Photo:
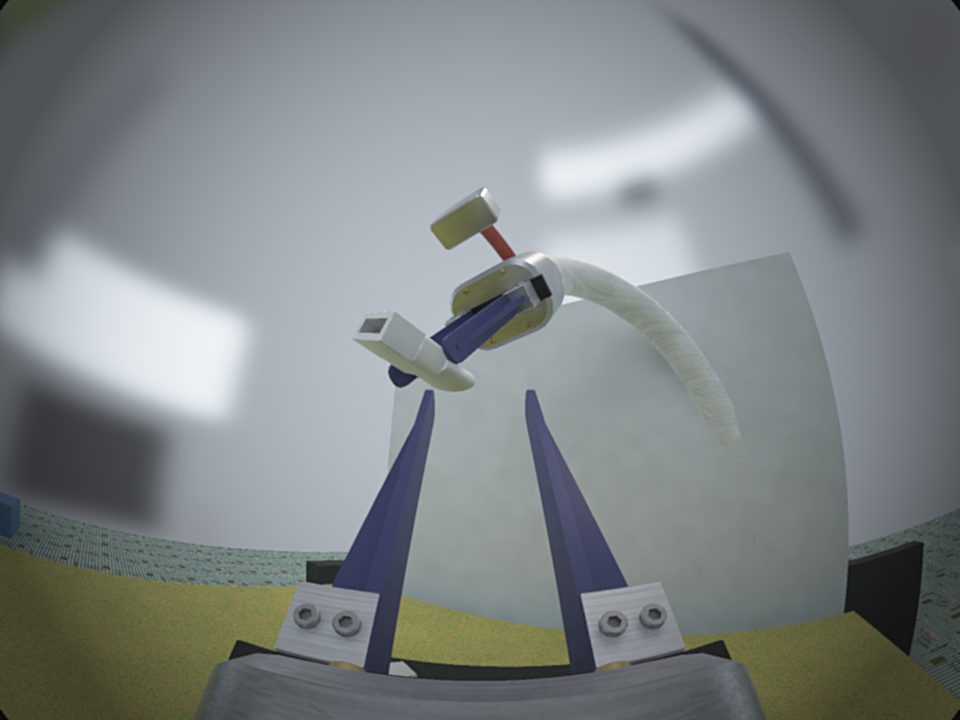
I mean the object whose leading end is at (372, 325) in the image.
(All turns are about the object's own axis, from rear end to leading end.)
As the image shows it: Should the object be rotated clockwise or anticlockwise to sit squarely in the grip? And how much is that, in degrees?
anticlockwise, 28 degrees

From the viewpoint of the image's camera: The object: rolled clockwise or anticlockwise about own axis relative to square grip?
clockwise
